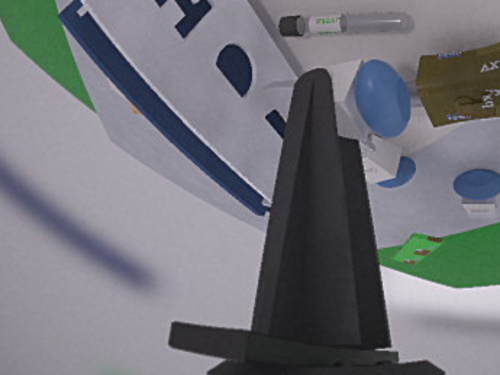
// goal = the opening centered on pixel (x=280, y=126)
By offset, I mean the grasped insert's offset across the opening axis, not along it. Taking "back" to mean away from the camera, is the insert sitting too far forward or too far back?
too far forward

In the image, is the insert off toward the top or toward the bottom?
Top

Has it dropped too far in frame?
No

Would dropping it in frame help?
Yes

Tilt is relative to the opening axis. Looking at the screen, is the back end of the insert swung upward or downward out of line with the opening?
downward
